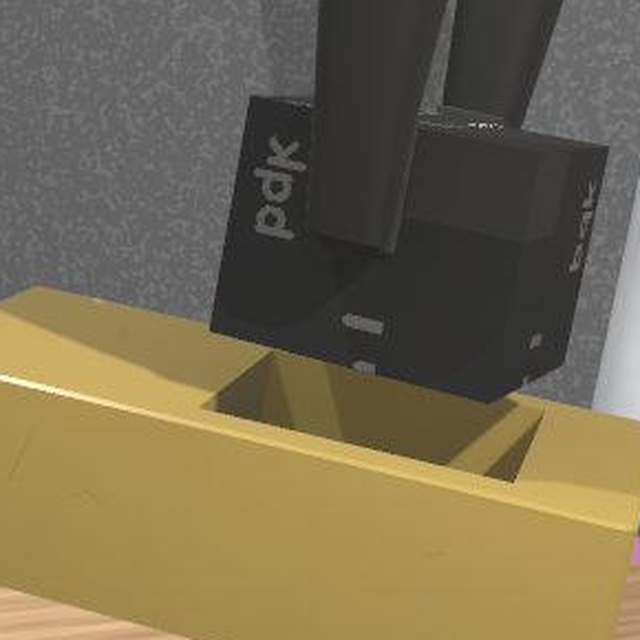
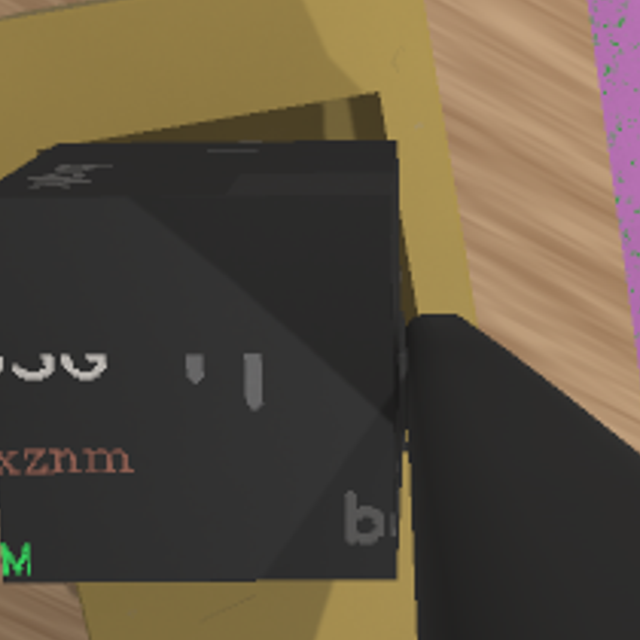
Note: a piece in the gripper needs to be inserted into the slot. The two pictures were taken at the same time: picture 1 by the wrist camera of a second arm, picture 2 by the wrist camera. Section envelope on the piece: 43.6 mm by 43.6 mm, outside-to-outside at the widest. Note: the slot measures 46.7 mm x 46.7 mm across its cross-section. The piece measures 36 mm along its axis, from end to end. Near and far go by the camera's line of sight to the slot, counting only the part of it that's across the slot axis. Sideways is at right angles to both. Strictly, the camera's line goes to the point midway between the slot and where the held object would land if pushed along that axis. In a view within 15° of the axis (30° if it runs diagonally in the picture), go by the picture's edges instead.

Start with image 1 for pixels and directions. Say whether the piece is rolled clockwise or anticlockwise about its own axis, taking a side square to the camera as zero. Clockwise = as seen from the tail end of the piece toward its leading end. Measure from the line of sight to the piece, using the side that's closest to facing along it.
clockwise
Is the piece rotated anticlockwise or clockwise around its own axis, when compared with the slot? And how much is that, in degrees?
clockwise, 9°
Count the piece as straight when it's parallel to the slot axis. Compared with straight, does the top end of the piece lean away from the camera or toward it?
away
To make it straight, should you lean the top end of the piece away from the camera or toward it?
toward
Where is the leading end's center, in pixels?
[392, 349]
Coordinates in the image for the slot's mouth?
[381, 409]
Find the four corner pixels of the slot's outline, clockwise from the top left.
[197, 407], [273, 349], [545, 411], [513, 483]
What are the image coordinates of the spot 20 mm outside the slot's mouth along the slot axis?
[404, 285]
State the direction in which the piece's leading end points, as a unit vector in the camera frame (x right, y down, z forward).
[-0.16, 0.97, 0.18]
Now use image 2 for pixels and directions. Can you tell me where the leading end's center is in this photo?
[234, 305]
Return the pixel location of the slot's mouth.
[241, 287]
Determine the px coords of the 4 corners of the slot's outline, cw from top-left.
[36, 150], [379, 91], [436, 417], [110, 472]
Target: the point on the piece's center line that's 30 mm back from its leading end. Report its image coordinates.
[199, 378]
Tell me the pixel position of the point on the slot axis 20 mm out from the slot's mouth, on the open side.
[226, 327]
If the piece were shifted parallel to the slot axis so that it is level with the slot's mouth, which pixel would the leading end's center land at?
[241, 287]
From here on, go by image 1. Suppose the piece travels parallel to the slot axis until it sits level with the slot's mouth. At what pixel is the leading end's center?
[381, 409]
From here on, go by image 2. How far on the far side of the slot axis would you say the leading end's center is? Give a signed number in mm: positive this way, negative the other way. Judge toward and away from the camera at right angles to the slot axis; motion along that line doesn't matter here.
0.0
